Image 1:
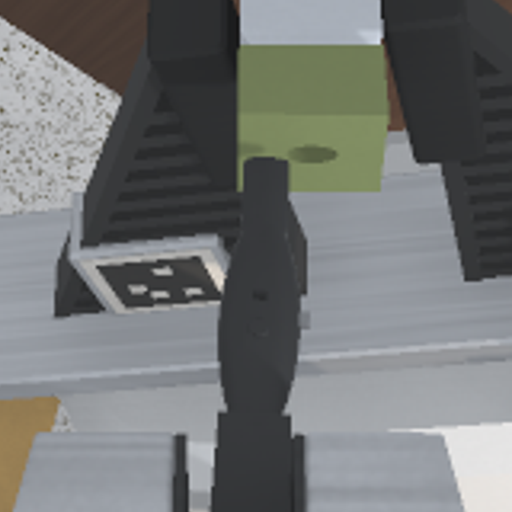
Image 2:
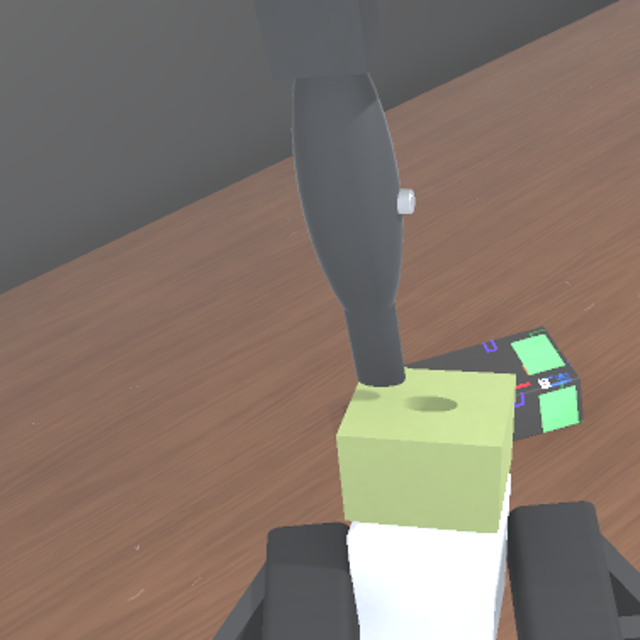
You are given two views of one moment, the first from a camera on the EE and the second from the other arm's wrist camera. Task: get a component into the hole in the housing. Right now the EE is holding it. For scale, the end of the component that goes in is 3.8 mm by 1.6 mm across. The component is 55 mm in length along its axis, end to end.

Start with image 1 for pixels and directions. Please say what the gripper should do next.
Tilt the component's tail end 3° to the right and 10° nearer to the camera, pivoting on its tip. Shift the component 3.7 mm to the right and 0.9 mm further from the camera. Then push it straight in.
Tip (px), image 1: [266, 161]
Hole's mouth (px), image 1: [311, 154]
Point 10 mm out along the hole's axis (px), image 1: [315, 251]
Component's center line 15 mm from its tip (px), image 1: [259, 330]
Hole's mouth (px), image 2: [429, 403]
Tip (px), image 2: [381, 380]
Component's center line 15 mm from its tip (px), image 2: [349, 188]
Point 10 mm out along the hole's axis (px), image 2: [426, 273]
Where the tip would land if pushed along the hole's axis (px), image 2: [382, 396]
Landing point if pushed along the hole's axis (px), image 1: [266, 148]
